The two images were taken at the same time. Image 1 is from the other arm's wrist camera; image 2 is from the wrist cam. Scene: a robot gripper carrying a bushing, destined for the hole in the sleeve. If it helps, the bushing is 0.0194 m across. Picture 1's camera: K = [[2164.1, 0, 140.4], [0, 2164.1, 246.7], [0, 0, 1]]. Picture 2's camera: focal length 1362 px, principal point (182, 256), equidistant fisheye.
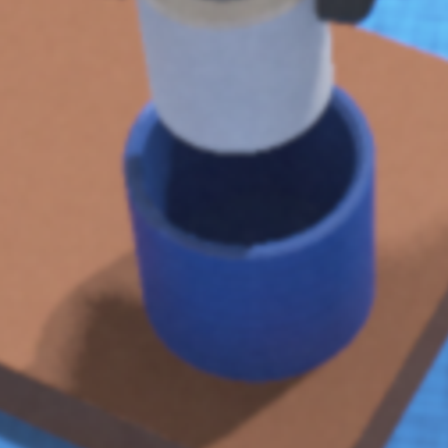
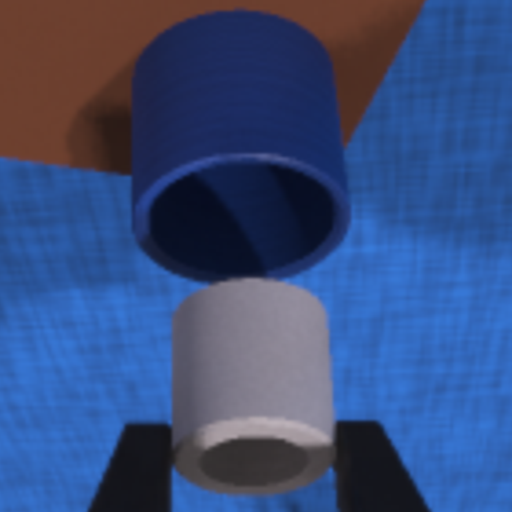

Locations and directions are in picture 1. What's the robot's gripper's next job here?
It's lined up and straight, so slide it straight in.
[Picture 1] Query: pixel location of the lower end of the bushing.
(241, 81)
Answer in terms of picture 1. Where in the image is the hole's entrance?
(247, 154)
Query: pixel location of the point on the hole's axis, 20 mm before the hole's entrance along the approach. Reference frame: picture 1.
(238, 36)
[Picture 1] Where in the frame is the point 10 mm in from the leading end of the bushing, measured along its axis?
(234, 17)
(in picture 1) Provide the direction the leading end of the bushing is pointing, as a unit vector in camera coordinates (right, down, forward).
[0.11, 0.60, 0.80]
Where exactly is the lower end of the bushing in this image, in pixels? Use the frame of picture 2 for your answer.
(249, 323)
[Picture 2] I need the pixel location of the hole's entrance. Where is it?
(242, 226)
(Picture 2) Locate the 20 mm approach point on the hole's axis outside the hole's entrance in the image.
(249, 358)
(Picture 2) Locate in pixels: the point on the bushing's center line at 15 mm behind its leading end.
(252, 429)
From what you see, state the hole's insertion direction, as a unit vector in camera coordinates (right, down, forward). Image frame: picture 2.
[-0.02, -0.81, 0.58]
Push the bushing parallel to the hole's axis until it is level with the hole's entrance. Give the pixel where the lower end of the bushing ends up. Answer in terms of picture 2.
(244, 231)
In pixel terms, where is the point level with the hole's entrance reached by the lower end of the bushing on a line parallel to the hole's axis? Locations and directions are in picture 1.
(248, 163)
